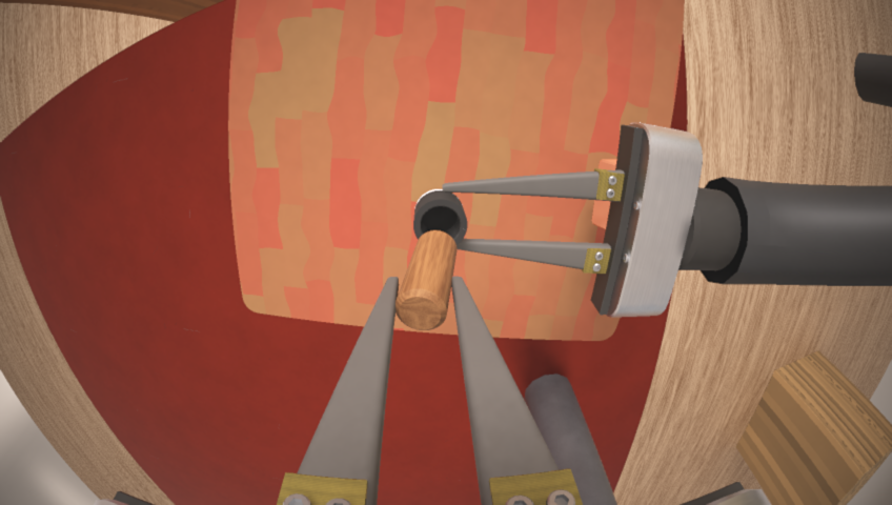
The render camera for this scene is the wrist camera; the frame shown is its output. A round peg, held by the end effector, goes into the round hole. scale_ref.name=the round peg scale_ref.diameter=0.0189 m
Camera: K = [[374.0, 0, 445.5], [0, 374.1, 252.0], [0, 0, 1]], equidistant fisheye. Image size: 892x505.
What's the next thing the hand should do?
Tilt the round peg's rear end 9 degrees right and 5 degrees to the near side, pivoting on its tip. Move the round peg 2.8 mm right. Then push it straight in.
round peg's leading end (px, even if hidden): (437,247)
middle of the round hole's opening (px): (440,225)
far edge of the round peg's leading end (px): (438,260)
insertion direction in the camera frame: [-0.05, -0.40, 0.92]
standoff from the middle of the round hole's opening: 31.2 mm
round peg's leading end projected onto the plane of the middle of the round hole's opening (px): (435,224)
